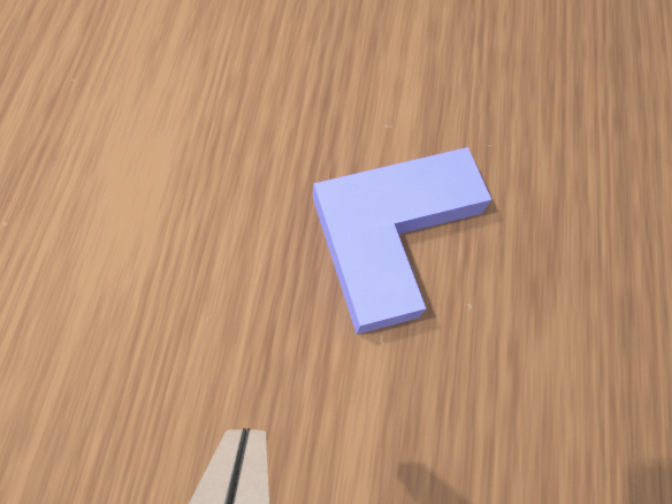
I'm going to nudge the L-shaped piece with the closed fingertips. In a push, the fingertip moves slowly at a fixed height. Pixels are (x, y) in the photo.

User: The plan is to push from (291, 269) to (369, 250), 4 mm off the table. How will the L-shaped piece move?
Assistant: It slides, and turns counterclockwise by about 10° (seen from above).
